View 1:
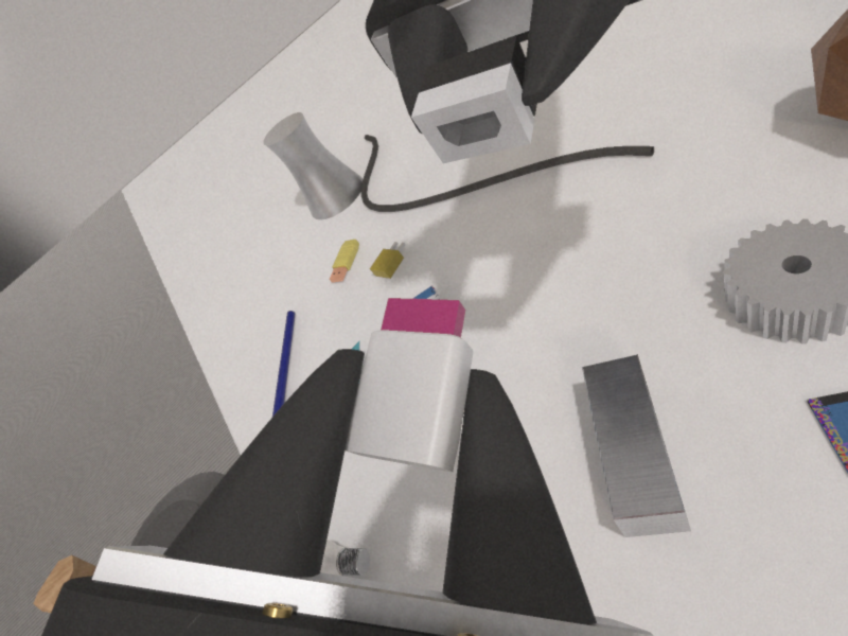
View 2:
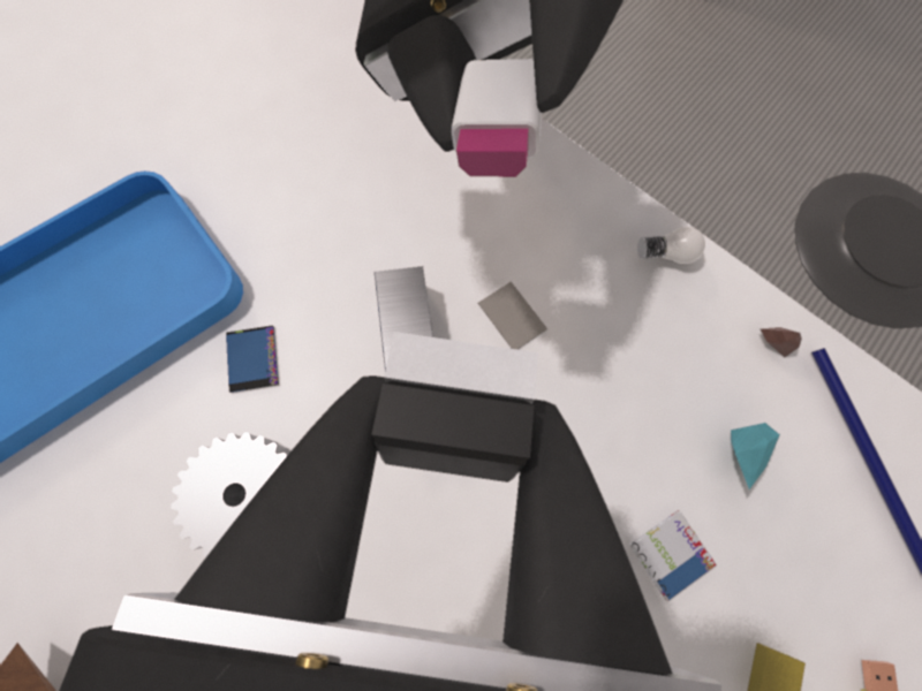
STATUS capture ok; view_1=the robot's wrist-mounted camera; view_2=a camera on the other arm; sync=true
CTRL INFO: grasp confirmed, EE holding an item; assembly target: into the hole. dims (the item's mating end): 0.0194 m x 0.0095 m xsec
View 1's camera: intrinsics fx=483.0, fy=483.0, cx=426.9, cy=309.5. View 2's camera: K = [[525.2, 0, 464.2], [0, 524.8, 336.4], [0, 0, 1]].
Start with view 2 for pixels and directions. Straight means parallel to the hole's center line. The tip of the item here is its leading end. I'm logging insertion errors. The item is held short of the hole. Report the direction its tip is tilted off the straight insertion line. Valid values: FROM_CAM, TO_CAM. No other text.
TO_CAM
